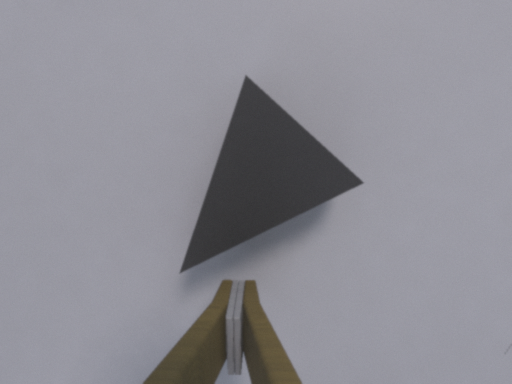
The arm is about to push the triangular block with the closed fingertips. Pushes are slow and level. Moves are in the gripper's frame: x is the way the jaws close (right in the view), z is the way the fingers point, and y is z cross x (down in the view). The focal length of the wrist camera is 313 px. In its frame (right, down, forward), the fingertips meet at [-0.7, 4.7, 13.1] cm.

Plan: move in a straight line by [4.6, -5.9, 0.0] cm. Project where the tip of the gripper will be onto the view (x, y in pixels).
[356, 162]

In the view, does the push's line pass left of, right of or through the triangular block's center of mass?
Right of it

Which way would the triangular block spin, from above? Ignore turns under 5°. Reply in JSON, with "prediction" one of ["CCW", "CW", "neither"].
{"prediction": "CCW"}

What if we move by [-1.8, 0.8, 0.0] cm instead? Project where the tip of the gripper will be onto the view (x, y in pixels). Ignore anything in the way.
[198, 321]
